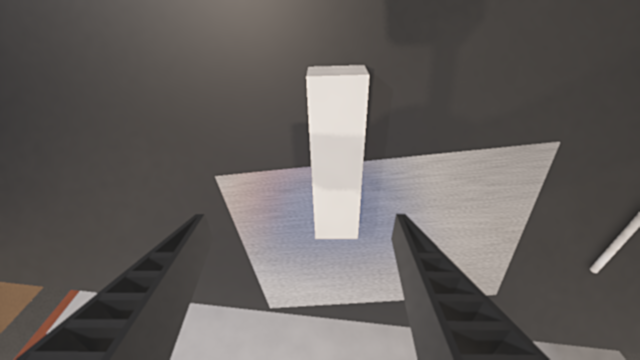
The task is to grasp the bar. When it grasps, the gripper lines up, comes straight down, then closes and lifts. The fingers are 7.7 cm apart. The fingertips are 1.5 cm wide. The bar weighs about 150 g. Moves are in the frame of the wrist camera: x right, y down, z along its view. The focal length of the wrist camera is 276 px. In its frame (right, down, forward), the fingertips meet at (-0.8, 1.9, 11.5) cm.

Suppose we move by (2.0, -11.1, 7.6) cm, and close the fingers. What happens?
The fingers miss it, and close on air.

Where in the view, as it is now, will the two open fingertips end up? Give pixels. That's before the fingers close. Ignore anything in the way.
(281, 48) and (393, 47)

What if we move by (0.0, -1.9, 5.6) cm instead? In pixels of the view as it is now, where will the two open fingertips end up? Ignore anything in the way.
(245, 180) and (369, 180)

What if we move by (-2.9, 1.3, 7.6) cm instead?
(211, 227) and (322, 227)

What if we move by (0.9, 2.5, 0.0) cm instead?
(230, 285) and (414, 285)

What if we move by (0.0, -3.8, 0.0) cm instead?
(209, 135) and (393, 134)
